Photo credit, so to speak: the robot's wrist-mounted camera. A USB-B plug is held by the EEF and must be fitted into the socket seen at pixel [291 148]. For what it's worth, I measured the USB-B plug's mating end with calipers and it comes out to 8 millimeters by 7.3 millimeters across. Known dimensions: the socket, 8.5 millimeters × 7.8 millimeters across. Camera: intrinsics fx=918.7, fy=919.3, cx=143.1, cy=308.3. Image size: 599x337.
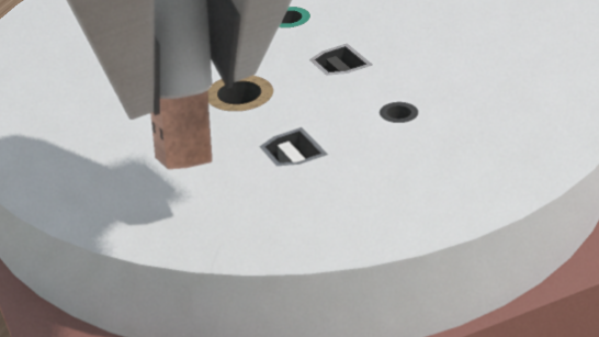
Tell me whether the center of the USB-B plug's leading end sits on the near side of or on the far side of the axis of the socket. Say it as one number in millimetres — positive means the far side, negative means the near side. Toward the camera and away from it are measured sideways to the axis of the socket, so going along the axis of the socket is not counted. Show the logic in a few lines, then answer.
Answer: Tip at x=182, y=160, socket at x=291, y=148
Gap along the axis ≈ 11.8 mm
Pushed straight in, it lands at x=188, y=216
Its miss has a component of 60.0 px to the near side
Scale that way ≈ 3.43 px/mm
Offset = 60.0 / 3.43 = 17.5 mm
So: -17.5

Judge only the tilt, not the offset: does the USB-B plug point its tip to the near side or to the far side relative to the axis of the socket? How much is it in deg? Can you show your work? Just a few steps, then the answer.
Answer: If it were straight, the USB-B plug would be seen about 55° from end-on
It's seen about 69° from end-on
Its tail end leans 69 - 55 = 14° to the far side, so its tip points to the near side
So: near side, 14 deg

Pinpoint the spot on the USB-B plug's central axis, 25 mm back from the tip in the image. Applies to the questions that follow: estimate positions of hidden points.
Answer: x=168, y=0

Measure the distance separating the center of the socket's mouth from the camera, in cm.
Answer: 17.1 cm

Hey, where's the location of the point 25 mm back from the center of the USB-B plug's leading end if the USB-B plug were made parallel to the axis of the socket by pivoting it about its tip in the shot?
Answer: x=165, y=15
